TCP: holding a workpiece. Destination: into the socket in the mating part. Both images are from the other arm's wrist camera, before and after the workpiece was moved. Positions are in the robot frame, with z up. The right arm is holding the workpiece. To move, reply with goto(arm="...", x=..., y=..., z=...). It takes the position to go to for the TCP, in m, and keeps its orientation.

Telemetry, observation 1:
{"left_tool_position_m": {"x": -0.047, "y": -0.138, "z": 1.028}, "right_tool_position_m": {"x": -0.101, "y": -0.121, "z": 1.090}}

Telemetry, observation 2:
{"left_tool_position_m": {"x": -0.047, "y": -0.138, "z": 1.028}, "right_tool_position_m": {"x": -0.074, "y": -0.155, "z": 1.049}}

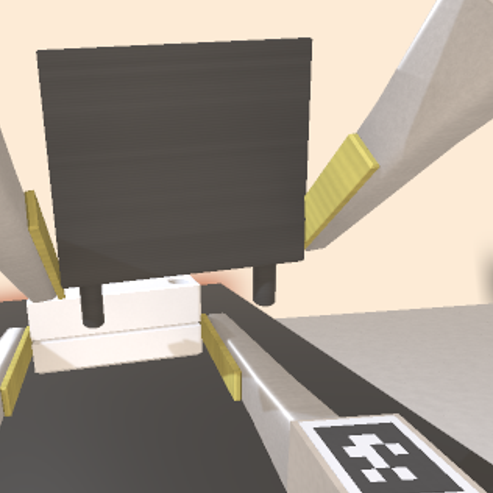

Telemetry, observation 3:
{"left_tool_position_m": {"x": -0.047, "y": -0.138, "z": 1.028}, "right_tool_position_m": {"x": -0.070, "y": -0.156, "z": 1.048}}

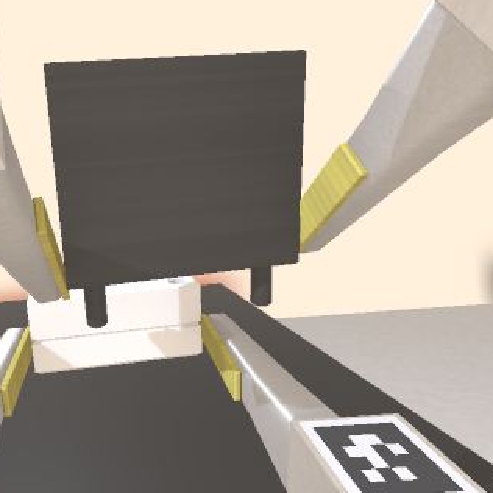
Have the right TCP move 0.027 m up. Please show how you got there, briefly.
Now at {"x": -0.070, "y": -0.156, "z": 1.048}
Move by {"x": 0.000, "y": 0.000, "z": 0.027}
x: -0.070 + 0.000 = -0.070
y: -0.156 + 0.000 = -0.156
z: 1.048 + 0.027 = 1.075
=> goto(arm="right", x=-0.070, y=-0.156, z=1.075)
